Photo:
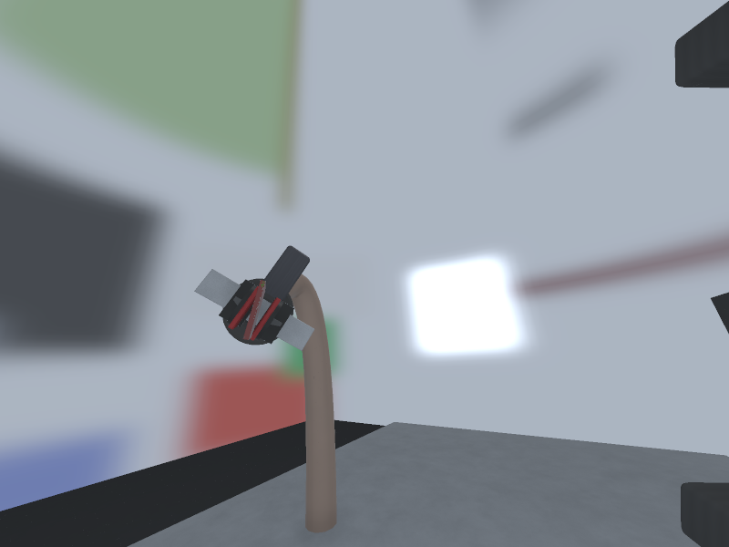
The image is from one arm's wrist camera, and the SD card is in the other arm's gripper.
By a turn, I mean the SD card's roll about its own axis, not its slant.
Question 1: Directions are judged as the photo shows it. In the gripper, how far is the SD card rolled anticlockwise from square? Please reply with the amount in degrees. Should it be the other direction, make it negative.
19
